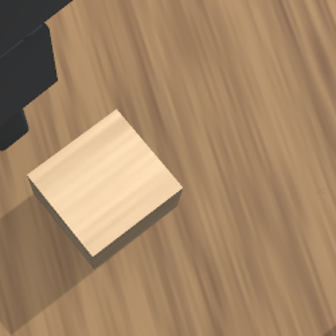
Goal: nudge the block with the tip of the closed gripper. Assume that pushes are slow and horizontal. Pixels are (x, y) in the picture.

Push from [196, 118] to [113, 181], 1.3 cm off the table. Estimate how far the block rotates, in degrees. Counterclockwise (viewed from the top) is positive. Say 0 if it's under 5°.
0
